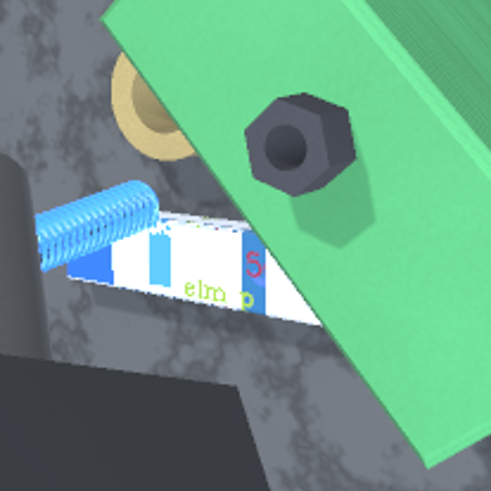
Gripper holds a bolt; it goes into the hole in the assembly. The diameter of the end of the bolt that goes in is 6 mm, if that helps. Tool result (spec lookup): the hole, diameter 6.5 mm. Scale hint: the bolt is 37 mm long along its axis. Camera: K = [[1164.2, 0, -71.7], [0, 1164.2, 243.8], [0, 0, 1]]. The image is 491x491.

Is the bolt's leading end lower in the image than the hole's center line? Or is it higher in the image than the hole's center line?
lower
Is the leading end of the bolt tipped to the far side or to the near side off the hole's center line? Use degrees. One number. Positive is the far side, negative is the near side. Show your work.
If it were straight, the bolt would be seen about 39° from end-on
It's seen about 42° from end-on
Its tail end leans 42 - 39 = 3° to the far side, so its leading end points to the near side
Answer: -3
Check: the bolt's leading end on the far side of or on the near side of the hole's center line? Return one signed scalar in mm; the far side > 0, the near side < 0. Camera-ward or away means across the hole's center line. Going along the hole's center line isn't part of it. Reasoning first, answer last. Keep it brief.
Leading end at (140, 204), hole at (285, 147)
Gap along the axis ≈ 36.3 mm
Pushed straight in, it lands at (308, 158)
Its miss has a component of 19.6 px to the near side
Scale that way ≈ 6.63 px/mm
Offset = 19.6 / 6.63 = 3.0 mm
Answer: -3.0
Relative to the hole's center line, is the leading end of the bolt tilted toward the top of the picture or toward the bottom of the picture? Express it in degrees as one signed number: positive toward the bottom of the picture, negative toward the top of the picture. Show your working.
Leading end at (140, 204)
10 mm back along its center line: (81, 227)
If it were straight, that would be at (82, 220)
The difference has a component of 6.2 px toward the bottom of the picture
At about 9.23 px/mm, that's 6.2 / 9.23 = 0.7 mm
Its tail end leans asin(0.7 / 10) = 4° that way, so its leading end points toward the top of the picture
Answer: -4
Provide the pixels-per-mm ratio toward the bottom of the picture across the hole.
7.4
